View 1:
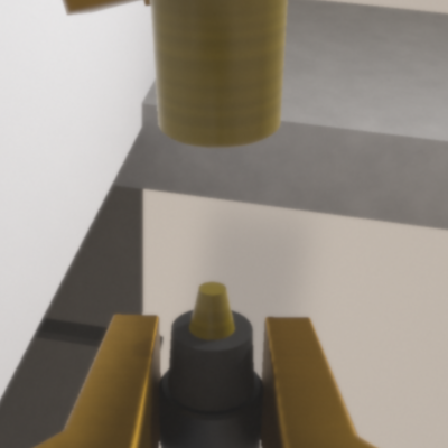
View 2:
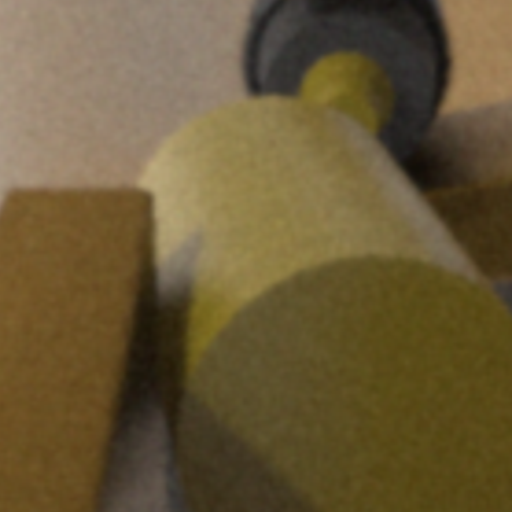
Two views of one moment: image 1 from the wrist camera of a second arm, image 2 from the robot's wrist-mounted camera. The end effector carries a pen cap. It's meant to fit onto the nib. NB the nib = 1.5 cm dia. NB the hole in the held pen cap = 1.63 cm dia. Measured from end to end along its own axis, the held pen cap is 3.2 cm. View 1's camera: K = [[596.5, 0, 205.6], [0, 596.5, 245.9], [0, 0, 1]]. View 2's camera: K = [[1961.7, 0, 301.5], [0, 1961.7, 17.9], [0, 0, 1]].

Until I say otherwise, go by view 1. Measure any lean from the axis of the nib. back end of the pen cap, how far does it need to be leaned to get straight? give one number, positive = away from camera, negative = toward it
+10°
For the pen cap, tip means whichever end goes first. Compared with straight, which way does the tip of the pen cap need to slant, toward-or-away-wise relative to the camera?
Toward the camera
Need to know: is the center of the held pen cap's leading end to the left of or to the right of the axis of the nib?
Right
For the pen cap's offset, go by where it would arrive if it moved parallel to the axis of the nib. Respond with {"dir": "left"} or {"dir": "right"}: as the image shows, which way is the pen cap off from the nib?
{"dir": "right"}
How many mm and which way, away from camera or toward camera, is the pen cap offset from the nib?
5.0 mm away from the camera.
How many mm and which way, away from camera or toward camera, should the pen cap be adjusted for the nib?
5.0 mm toward the camera.
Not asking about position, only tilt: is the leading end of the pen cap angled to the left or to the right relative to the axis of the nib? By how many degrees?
Right, 1 degree
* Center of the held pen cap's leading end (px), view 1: (219,122)
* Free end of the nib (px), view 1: (212,288)
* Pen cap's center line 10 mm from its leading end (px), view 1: (219,55)
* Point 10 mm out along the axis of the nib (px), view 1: (213,230)
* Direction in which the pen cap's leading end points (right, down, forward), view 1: [0.02, 0.82, 0.57]
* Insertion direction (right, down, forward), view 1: [-0.01, 0.91, 0.41]
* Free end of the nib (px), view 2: (347,122)
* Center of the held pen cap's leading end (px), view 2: (268,234)
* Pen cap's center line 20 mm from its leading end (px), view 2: (323,347)
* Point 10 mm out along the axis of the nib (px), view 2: (347,160)
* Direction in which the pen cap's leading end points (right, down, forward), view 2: [-0.16, -0.20, 0.97]
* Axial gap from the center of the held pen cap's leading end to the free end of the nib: 25.5 mm
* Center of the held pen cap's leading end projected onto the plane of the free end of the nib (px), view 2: (281,127)
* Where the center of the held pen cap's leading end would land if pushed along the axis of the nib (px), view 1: (216,274)
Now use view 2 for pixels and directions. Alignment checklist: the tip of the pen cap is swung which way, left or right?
left
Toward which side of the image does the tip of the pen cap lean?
Left
